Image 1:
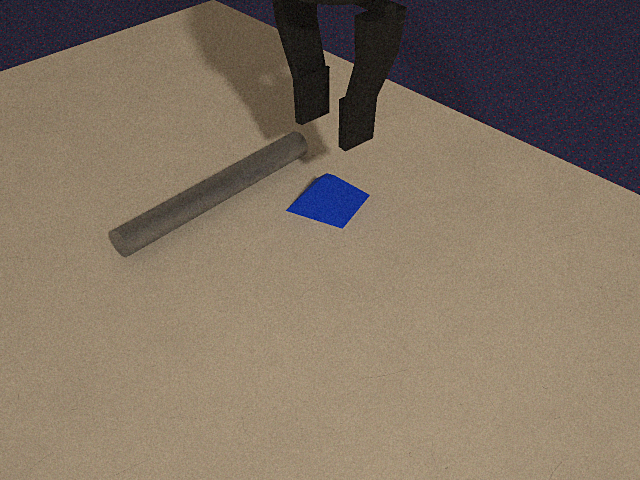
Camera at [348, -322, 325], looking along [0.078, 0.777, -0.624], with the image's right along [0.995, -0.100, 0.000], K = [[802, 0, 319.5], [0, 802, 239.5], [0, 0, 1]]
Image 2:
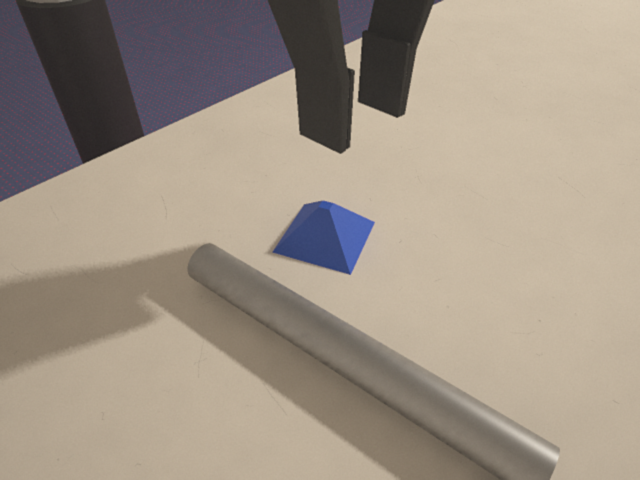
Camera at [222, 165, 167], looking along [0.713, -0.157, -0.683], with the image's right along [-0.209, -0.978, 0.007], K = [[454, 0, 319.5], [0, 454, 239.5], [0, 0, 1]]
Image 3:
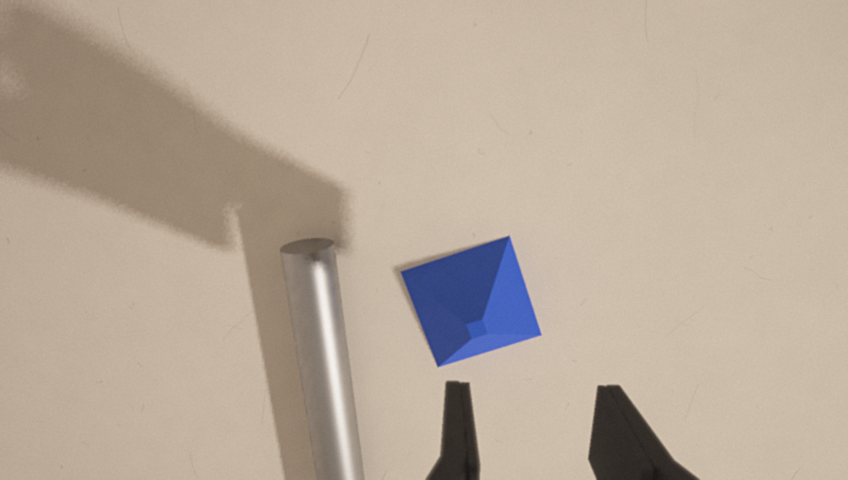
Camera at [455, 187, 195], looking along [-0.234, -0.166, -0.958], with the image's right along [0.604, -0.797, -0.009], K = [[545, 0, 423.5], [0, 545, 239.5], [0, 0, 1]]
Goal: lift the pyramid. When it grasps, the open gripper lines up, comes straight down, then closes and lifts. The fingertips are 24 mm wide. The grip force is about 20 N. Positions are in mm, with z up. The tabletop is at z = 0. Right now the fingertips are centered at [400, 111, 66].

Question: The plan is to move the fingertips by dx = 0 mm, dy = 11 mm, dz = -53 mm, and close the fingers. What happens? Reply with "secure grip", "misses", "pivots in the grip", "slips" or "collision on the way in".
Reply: slips

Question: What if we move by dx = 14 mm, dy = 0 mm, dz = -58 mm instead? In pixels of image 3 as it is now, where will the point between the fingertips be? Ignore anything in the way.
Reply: [527, 300]
